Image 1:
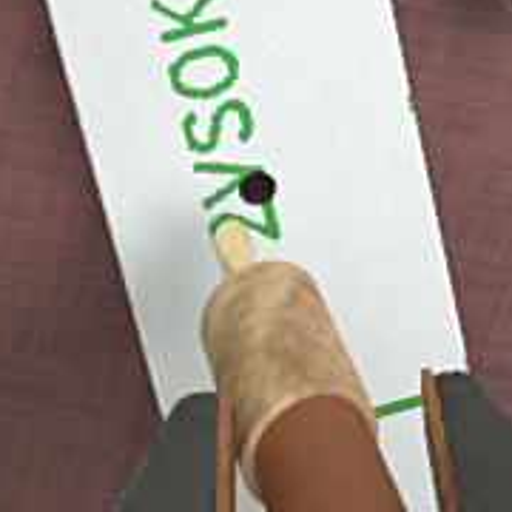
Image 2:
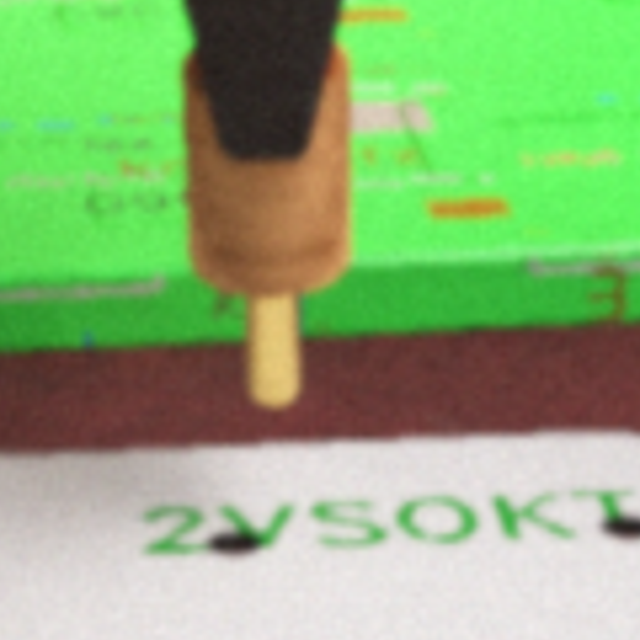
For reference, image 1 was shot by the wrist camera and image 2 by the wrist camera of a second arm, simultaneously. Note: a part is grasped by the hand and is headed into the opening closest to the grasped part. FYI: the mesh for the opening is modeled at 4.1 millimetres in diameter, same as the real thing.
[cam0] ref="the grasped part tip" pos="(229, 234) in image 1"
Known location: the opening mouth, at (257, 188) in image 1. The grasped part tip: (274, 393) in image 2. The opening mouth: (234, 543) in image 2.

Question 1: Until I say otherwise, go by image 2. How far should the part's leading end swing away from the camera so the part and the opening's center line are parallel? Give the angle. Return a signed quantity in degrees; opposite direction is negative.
-10
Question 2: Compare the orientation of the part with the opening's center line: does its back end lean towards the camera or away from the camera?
Towards
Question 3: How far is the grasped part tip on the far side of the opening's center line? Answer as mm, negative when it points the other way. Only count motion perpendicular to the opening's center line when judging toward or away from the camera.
3.2
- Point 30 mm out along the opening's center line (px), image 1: (291, 426)
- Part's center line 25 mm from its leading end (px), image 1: (310, 447)
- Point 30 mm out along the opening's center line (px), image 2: (230, 127)
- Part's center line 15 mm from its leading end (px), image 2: (268, 203)
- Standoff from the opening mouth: 9.9 mm
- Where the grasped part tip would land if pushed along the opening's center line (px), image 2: (274, 522)
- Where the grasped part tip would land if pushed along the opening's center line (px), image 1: (223, 170)
